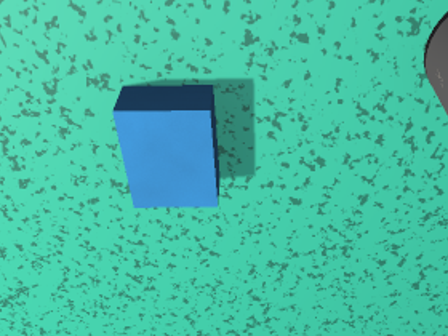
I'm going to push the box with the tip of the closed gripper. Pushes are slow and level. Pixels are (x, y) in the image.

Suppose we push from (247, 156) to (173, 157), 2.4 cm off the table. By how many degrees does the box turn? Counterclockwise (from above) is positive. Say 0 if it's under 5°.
0

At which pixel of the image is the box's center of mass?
(172, 148)

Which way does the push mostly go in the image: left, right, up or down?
left
